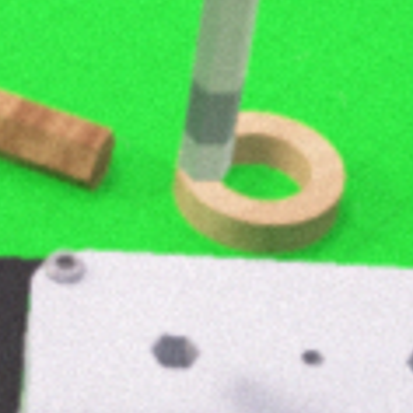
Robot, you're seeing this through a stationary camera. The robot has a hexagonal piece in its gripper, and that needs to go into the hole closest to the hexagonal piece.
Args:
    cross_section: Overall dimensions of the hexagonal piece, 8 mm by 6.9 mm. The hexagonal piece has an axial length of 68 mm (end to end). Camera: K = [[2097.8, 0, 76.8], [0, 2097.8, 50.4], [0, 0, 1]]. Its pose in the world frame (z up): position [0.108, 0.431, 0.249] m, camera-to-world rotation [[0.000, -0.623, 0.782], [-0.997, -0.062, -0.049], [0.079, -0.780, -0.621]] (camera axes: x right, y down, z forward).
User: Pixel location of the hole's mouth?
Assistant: [175, 350]

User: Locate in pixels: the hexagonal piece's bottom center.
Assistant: [203, 167]

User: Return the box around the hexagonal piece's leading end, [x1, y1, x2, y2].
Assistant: [178, 151, 228, 183]

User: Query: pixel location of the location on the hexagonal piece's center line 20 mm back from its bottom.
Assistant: [219, 67]

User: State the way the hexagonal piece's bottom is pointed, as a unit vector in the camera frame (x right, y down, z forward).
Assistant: [-0.08, 0.75, 0.65]

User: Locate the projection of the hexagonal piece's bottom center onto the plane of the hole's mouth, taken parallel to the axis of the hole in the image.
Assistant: [175, 346]

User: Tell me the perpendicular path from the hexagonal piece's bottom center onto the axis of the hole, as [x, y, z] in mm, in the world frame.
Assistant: [-1.0, 0.1, 0.0]

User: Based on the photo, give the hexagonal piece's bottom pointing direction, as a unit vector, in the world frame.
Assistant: [0.04, 0.00, -1.00]

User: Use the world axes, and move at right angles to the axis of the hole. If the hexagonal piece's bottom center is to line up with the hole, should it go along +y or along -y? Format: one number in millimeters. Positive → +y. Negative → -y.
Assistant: 0.1

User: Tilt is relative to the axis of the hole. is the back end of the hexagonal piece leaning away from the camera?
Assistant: no

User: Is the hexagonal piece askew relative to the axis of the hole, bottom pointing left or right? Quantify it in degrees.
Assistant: 0°

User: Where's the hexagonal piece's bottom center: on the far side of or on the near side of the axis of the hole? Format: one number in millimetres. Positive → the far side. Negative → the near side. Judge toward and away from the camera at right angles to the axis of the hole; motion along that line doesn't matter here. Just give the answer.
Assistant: 1.0

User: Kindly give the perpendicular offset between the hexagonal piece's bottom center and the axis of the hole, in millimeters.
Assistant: 1.0
